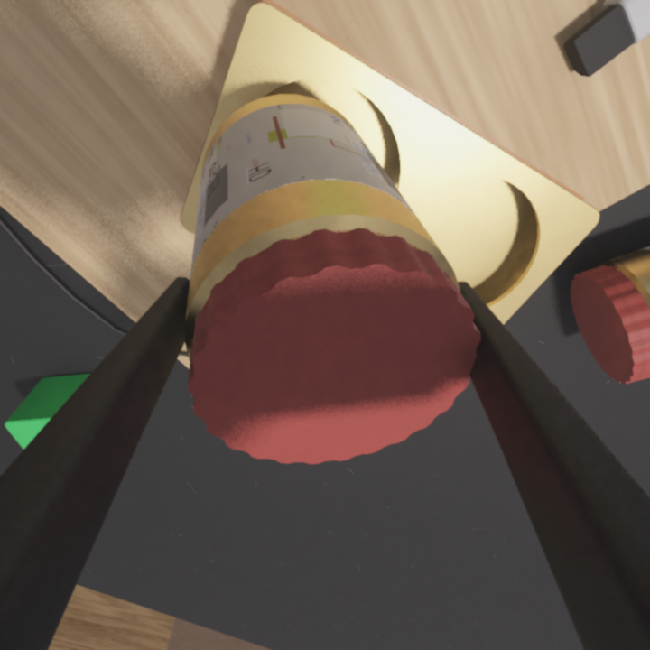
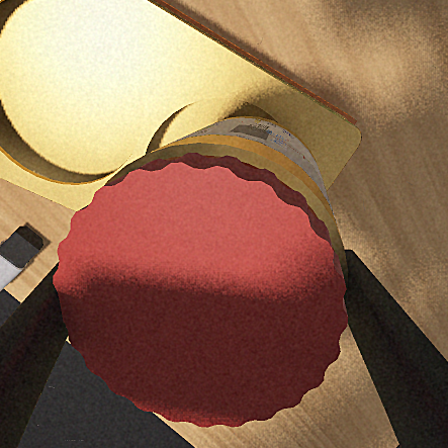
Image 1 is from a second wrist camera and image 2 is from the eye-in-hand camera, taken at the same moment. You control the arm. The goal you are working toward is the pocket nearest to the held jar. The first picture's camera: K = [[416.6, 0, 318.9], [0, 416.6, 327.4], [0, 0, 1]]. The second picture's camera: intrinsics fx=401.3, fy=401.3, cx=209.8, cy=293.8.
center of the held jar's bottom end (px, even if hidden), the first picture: (287, 185)
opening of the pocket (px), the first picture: (315, 177)
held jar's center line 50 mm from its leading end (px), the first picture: (305, 254)
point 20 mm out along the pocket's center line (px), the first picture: (314, 191)
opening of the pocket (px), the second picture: (219, 183)
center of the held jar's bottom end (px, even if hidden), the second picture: (244, 197)
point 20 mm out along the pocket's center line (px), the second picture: (220, 199)
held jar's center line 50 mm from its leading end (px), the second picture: (228, 235)
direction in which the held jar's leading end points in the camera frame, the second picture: [0.18, -0.45, 0.87]
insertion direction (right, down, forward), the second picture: [0.01, -0.57, 0.82]
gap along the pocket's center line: 15.3 mm
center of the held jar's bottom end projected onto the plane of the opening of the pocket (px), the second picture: (242, 185)
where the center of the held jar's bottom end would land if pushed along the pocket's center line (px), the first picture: (290, 174)
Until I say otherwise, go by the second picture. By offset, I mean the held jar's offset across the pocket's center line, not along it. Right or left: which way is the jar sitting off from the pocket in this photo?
right
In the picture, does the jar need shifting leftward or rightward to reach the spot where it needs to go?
It needs shifting leftward.
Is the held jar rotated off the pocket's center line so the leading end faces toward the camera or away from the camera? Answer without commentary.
away
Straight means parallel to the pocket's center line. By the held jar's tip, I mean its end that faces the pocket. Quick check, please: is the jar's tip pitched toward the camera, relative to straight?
No
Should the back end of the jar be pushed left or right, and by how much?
Right, 9°
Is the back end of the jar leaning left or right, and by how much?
Left, 9°
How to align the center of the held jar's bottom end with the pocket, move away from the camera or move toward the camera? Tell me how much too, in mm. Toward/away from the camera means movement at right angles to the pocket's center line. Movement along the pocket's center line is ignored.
toward, 2.3 mm
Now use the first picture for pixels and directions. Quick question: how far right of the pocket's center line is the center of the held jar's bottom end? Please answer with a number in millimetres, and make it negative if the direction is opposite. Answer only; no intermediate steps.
-10.6
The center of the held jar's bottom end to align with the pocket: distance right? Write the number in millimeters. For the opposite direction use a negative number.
10.6
